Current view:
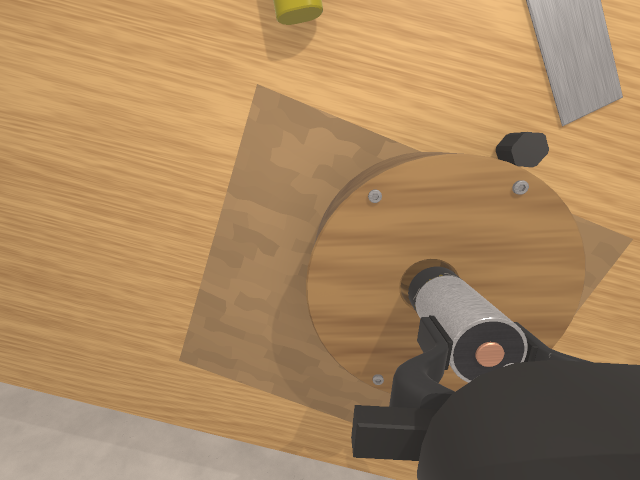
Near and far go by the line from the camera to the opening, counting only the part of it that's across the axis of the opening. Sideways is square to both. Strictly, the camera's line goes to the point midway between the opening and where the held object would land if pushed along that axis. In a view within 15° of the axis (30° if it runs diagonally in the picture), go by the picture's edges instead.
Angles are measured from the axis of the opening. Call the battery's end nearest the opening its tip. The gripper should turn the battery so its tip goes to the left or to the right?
So the tip goes to the right.
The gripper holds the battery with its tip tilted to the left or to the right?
The tip is tilted to the left.
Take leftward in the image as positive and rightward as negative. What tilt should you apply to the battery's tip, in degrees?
-5°
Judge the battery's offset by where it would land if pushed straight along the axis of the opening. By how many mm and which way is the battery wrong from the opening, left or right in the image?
0.8 mm right
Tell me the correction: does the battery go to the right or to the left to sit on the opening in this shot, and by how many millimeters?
To the left, 0.8 millimeters
